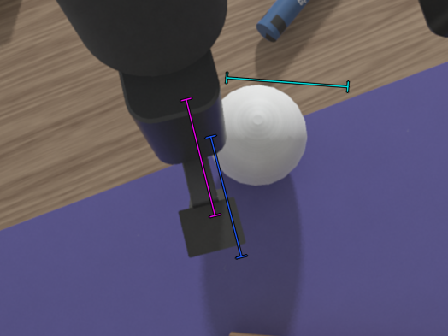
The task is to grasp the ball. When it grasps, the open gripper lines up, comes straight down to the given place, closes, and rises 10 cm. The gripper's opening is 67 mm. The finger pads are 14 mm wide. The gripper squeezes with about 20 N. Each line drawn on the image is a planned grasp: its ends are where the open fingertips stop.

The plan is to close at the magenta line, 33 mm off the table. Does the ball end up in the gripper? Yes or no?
No
